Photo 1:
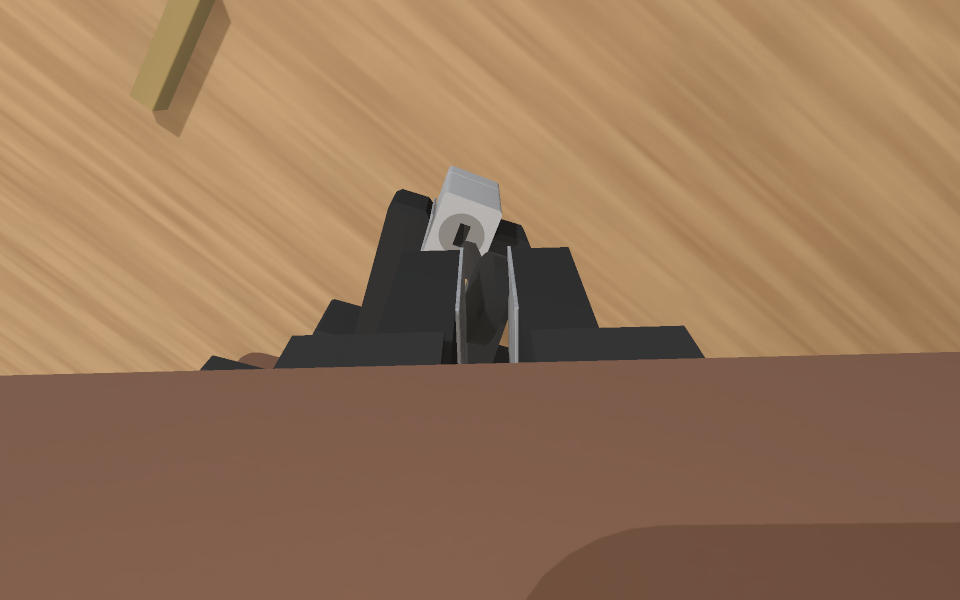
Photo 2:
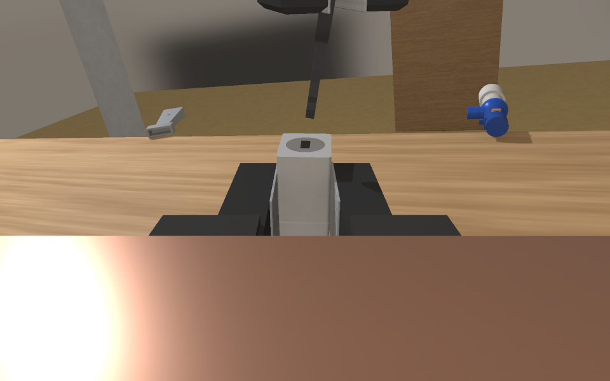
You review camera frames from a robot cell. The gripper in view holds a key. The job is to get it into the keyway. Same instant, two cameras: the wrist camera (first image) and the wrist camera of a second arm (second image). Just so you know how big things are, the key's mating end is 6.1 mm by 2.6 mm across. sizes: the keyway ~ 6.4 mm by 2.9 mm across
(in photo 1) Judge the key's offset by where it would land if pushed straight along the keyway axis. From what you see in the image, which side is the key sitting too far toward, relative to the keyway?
The right

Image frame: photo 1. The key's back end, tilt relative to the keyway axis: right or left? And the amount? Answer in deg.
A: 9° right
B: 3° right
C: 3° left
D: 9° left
A

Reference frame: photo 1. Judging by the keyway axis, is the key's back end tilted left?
no

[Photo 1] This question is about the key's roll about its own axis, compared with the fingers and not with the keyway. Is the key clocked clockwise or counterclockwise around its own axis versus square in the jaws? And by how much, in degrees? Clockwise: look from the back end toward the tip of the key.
clockwise, 21°

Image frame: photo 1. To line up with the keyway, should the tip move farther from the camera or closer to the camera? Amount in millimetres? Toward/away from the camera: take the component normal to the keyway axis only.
closer, 0.5 mm

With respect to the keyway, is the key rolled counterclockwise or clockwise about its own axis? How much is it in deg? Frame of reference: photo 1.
counterclockwise, 1°

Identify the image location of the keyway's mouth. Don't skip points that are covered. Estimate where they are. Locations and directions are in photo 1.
(461,235)

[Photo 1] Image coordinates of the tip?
(465,249)

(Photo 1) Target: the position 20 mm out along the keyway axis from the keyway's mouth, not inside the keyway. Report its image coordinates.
(459,262)

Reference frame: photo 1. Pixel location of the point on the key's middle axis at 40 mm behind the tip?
(492,318)

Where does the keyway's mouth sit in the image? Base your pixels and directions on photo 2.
(305,144)

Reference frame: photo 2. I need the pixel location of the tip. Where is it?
(309,117)

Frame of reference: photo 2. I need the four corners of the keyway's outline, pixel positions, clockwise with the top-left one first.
(301,140), (310,140), (309,148), (300,148)

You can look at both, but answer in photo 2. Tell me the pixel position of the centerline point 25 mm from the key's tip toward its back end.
(323,28)

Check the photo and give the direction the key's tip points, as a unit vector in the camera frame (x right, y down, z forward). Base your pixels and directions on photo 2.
[-0.14, 0.89, 0.43]

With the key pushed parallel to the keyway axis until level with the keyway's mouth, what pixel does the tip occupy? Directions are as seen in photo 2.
(309,144)

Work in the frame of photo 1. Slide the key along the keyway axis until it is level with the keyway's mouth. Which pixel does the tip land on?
(465,237)

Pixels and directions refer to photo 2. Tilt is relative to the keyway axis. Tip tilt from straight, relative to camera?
2° toward the camera.

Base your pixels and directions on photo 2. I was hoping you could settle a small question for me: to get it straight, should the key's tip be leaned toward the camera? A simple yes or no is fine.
No
